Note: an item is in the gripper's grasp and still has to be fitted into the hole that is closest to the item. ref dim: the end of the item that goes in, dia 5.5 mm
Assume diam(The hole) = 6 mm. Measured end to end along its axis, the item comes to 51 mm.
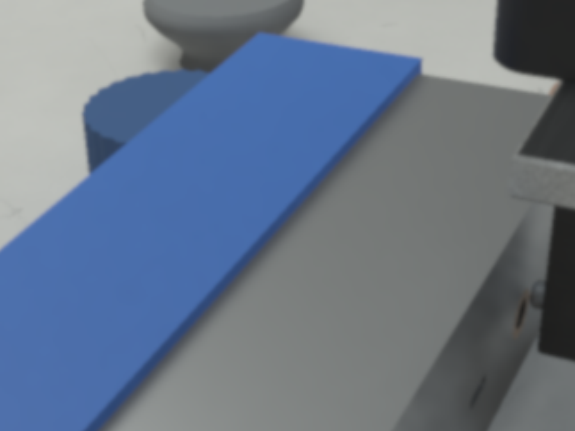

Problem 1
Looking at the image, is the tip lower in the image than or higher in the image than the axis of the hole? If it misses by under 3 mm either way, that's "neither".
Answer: higher
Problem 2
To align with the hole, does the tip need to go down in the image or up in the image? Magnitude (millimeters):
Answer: down, 4 mm
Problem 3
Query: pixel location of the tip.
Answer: (532, 292)
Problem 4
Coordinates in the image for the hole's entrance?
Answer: (521, 313)
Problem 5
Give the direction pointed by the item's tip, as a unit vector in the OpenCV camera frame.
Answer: [-0.88, -0.24, 0.42]
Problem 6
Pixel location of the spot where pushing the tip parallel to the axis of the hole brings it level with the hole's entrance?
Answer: (526, 291)
